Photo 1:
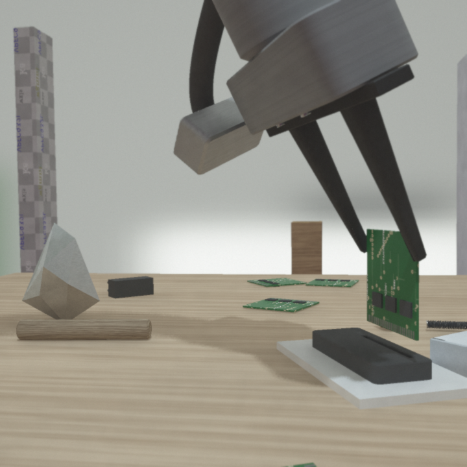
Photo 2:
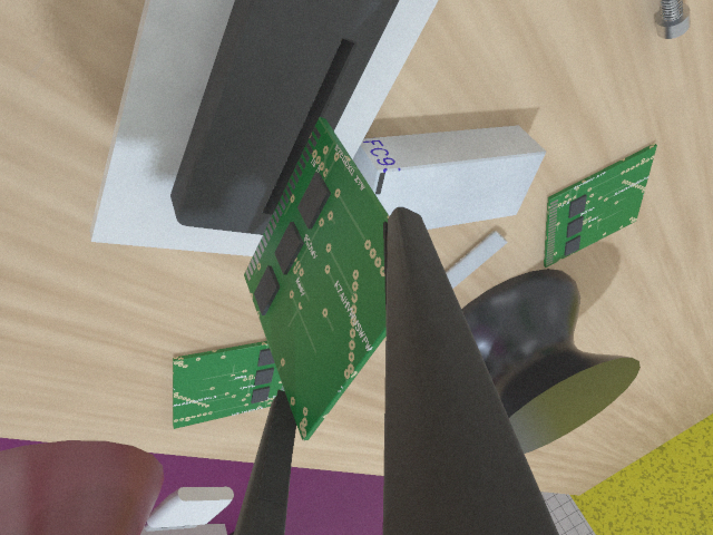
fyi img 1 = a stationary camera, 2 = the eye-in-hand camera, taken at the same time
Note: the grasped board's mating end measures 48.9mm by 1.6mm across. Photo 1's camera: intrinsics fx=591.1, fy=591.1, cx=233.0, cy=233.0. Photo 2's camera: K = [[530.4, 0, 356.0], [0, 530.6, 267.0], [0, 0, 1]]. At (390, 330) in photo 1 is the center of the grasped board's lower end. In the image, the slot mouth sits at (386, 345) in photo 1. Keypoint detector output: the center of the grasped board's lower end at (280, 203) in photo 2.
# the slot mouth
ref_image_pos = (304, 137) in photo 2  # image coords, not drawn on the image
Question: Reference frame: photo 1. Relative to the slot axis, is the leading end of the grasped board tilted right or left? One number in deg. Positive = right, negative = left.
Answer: 0.0
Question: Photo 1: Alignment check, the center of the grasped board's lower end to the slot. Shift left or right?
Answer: left
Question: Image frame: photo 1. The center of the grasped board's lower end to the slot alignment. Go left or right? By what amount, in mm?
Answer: 2.1 mm left
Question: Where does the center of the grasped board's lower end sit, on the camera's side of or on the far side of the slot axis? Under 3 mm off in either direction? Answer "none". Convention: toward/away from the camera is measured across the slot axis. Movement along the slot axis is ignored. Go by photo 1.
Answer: camera's side
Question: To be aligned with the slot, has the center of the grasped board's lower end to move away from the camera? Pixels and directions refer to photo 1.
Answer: yes
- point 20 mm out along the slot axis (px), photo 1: (386, 307)
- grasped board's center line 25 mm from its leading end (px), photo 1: (390, 280)
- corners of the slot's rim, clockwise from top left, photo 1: (361, 335), (367, 335), (415, 357), (409, 357)
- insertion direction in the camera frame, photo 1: [0.01, 1.00, 0.05]
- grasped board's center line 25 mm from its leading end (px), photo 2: (314, 275)
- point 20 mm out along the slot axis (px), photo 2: (333, 185)
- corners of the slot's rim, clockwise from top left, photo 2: (343, 39), (355, 44), (273, 216), (262, 214)
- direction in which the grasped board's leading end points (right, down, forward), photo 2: [-0.38, -0.70, 0.61]
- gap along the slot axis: 11.2 mm
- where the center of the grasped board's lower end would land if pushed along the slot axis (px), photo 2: (267, 176)
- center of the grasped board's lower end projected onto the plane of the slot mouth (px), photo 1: (390, 352)
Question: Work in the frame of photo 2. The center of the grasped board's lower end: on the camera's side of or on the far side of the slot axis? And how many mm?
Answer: 5.6 mm to the far side
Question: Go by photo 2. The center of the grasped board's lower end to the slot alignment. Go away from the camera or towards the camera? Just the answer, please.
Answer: towards
